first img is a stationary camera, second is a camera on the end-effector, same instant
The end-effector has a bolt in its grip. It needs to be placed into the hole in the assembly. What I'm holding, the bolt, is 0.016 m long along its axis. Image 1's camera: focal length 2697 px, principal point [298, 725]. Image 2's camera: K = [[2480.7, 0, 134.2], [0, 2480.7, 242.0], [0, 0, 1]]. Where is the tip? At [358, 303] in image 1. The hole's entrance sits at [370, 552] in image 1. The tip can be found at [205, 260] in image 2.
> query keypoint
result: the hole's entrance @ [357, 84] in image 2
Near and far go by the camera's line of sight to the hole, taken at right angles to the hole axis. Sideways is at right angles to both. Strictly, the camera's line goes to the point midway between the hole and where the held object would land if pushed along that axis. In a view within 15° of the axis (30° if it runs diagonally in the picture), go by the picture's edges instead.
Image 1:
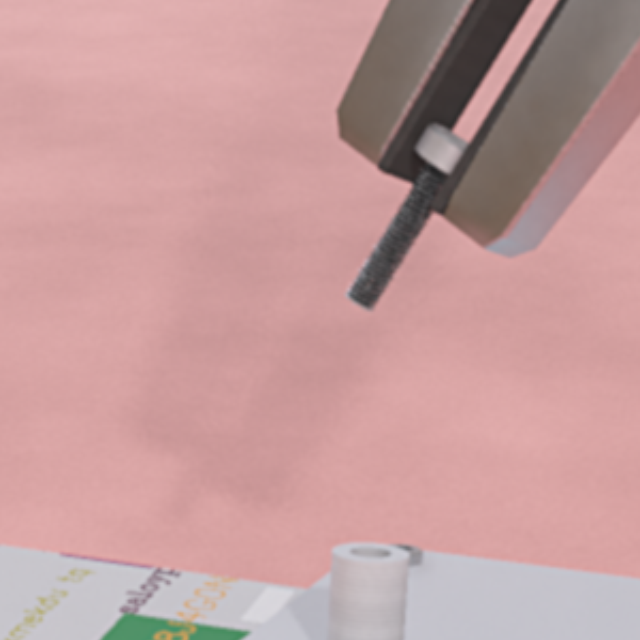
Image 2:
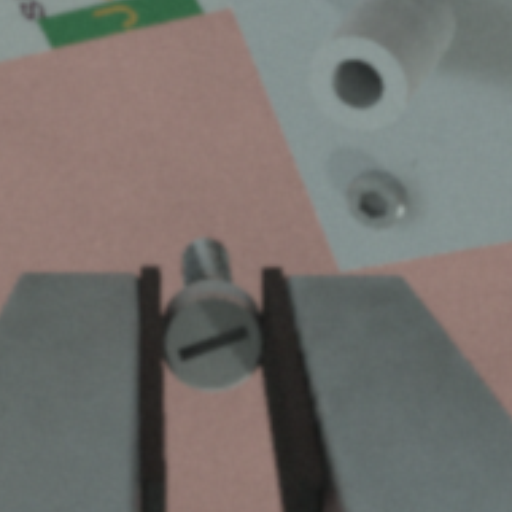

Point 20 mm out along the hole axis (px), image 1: [384, 329]
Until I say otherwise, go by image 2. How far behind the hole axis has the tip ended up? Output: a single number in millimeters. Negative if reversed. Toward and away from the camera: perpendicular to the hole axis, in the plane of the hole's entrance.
2.3
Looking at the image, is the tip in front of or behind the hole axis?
Behind
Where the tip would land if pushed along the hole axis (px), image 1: [343, 551]
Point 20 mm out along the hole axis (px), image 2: [247, 227]
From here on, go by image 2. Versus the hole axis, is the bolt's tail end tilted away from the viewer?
No
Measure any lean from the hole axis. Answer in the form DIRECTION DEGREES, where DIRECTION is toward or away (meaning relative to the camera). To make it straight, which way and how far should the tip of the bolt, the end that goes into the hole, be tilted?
toward 26
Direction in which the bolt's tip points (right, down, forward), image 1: [-0.52, 0.80, 0.32]
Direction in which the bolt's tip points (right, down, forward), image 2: [0.00, -0.27, 0.96]
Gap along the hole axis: 22.1 mm
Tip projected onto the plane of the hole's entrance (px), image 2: [330, 100]
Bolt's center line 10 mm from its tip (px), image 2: [210, 309]
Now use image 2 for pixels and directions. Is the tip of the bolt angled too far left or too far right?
Too far left
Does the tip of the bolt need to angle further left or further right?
Further right
